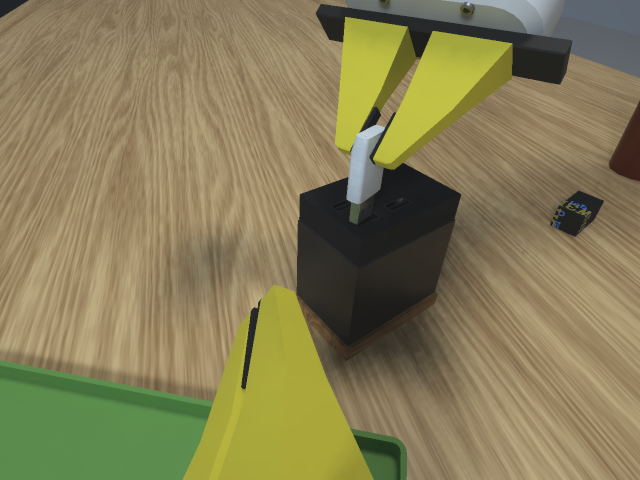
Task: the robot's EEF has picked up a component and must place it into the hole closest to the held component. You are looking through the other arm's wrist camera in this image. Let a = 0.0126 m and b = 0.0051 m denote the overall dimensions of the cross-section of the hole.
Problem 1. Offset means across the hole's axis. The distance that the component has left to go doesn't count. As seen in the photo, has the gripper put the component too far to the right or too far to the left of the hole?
It has put it too far to the left.
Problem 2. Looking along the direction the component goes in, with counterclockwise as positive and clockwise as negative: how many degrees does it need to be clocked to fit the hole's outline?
-14.6°
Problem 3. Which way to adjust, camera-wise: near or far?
Far.
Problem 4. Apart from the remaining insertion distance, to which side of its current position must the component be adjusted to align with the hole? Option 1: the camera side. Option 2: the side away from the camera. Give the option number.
2
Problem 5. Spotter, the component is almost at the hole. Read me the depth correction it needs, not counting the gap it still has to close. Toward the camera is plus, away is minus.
-2.1 mm
